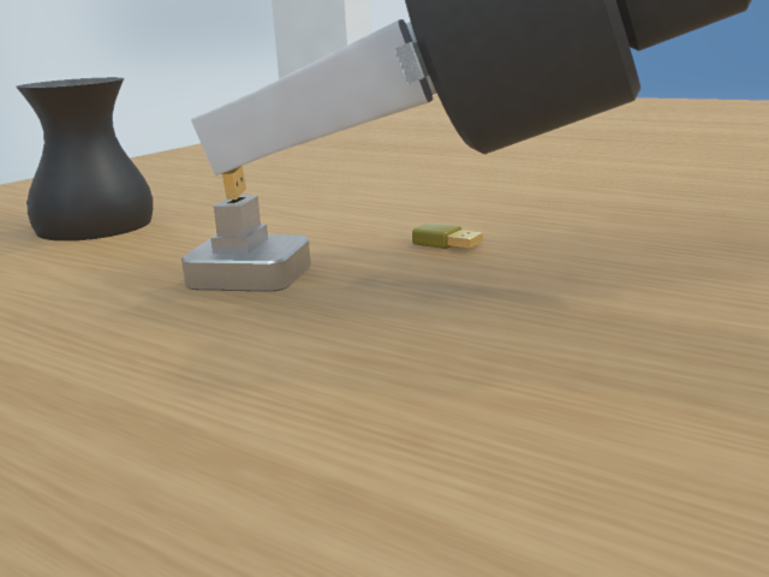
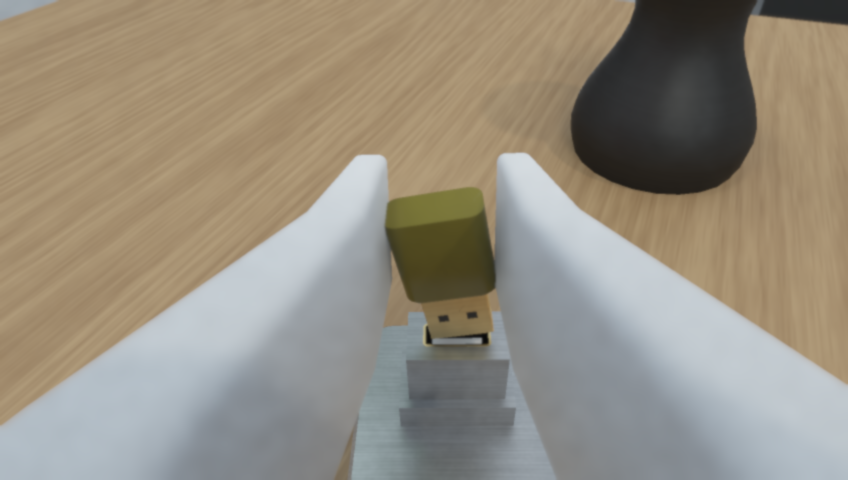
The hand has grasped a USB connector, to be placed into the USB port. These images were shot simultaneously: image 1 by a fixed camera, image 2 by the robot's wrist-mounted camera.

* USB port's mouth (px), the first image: [236, 200]
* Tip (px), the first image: [236, 194]
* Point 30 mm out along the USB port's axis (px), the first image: [228, 128]
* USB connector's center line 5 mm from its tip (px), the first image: [234, 183]
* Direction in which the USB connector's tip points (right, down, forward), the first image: [0.09, 0.87, 0.48]
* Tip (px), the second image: [462, 327]
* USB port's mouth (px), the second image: [456, 334]
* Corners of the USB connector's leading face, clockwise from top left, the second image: [432, 321], [492, 314], [494, 332], [431, 339]
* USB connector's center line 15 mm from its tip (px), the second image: [448, 272]
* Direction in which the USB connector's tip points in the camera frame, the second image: [0.20, 0.74, 0.64]
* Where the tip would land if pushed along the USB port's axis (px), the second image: [462, 335]
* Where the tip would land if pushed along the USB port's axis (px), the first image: [237, 200]
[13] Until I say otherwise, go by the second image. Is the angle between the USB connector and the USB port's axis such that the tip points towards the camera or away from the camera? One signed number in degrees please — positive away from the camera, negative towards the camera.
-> 1
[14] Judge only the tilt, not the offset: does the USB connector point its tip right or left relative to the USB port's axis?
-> Right
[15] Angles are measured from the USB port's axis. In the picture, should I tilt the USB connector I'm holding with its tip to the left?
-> Yes
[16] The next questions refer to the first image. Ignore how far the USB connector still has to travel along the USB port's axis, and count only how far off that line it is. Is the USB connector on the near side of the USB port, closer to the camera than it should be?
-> No
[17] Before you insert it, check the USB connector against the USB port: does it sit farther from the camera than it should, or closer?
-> Farther
